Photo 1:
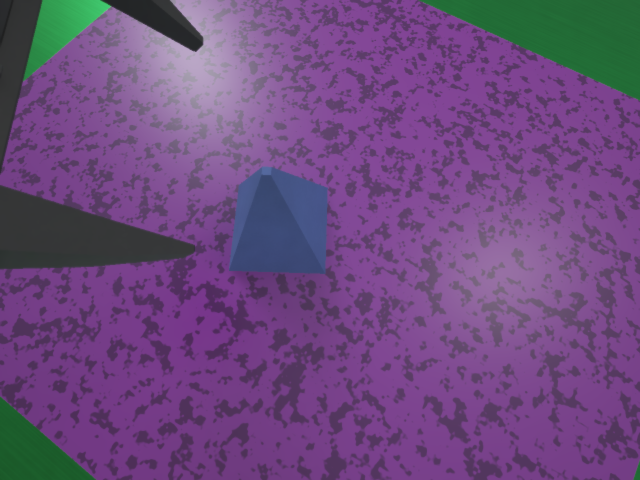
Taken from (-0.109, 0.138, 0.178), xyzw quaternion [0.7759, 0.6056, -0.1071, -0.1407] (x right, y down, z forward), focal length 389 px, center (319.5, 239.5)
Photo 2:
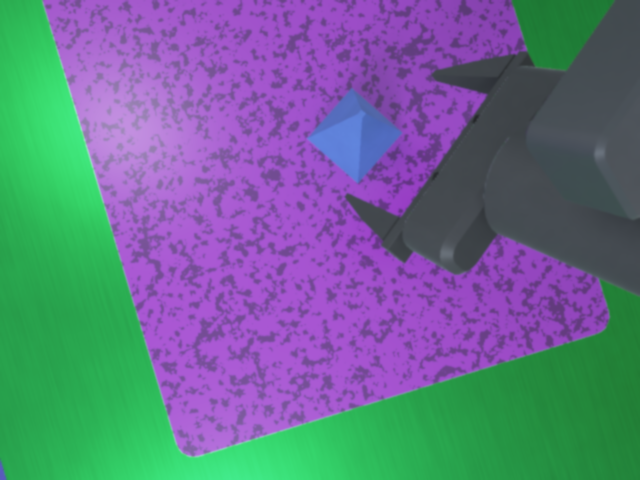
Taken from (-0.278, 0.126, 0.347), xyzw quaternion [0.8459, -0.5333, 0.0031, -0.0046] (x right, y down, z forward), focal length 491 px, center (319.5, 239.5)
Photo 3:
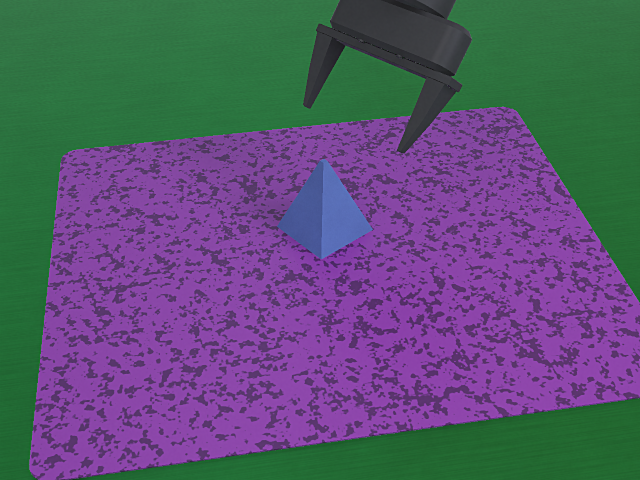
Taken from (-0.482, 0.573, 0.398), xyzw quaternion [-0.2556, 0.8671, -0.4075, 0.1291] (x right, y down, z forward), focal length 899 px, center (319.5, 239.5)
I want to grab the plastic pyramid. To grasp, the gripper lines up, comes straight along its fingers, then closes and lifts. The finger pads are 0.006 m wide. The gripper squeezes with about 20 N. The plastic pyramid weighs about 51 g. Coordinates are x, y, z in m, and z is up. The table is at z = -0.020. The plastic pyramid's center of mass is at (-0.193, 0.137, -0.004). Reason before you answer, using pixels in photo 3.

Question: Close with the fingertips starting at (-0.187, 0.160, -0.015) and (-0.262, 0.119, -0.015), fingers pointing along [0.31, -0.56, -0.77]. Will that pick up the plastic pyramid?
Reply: Open fingertips: (301, 236) and (418, 241)
Their height above the table: 0.005 m
Way in: a finger hits the plastic pyramid at (300, 233).
Answer: No.
